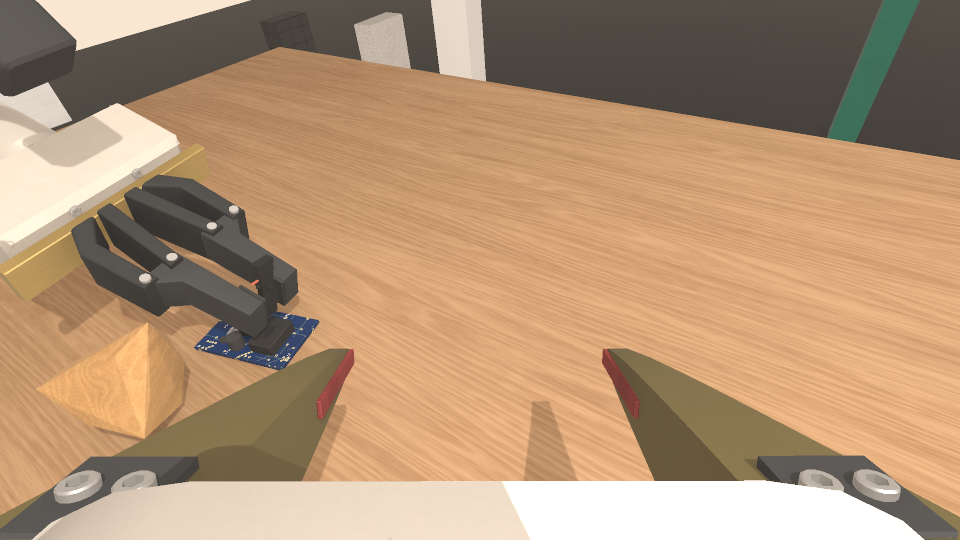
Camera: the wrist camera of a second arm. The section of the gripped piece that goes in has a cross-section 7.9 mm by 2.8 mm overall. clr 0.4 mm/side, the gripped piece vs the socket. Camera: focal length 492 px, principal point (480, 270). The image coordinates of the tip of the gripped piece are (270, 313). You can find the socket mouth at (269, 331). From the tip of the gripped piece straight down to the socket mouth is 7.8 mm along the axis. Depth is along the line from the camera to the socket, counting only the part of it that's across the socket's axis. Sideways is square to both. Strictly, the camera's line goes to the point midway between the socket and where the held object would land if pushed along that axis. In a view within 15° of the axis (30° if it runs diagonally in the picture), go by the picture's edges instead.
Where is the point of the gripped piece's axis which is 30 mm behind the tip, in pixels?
(262, 264)
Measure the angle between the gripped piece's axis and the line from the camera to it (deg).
51°
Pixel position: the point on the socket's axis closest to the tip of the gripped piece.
(264, 321)
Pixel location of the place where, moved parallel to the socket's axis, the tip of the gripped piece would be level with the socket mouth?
(275, 323)
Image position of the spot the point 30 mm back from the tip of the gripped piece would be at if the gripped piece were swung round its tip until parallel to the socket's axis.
(247, 268)
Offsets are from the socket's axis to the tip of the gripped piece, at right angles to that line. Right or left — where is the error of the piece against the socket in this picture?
Right
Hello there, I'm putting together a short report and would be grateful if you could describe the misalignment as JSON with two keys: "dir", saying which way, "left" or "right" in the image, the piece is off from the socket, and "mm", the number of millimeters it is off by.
{"dir": "right", "mm": 4}
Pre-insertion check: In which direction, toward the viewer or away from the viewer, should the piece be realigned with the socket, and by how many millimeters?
Toward the viewer, 4 mm
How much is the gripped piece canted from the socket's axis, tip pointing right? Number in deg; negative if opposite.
-13
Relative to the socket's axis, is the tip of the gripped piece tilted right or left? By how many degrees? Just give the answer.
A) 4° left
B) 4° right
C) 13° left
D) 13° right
C
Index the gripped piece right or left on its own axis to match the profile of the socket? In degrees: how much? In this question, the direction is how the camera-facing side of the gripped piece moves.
Right, 6°
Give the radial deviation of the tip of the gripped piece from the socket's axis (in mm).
5 mm
